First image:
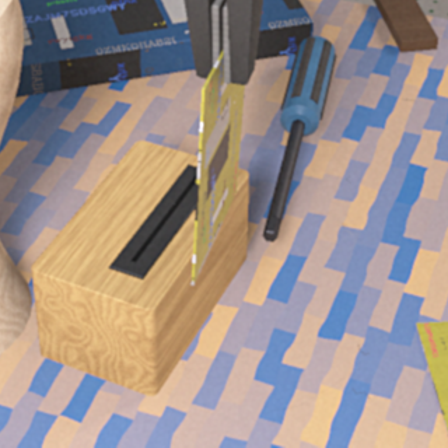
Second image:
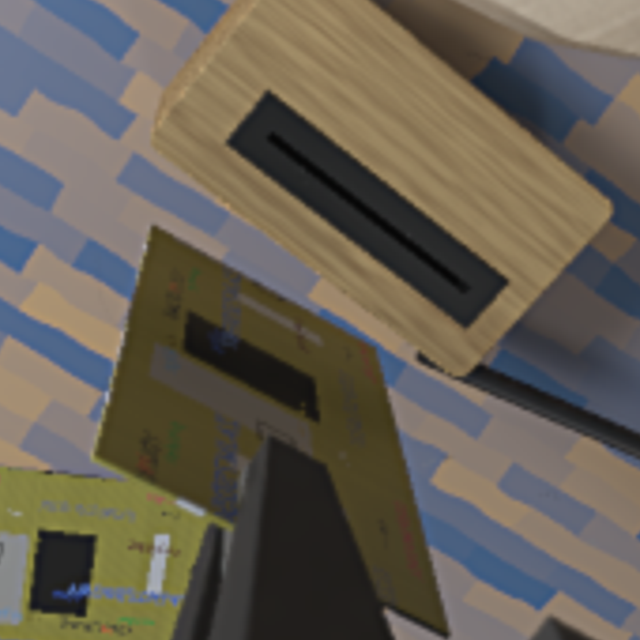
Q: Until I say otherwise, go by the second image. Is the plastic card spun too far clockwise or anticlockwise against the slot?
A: anticlockwise
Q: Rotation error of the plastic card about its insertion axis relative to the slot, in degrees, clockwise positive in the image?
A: -8
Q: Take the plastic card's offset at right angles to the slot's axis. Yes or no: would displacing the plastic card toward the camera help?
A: Yes
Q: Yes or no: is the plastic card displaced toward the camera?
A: No
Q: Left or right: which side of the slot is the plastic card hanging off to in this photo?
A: left
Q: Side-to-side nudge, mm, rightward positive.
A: 25 mm
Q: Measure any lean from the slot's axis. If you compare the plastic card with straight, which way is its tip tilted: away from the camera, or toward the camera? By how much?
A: Toward the camera, 2 degrees
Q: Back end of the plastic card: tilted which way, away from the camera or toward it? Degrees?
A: Away from the camera, 2°
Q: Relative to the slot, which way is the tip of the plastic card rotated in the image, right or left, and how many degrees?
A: Right, 2 degrees
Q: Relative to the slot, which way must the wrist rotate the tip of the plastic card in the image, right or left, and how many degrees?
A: Left, 2 degrees
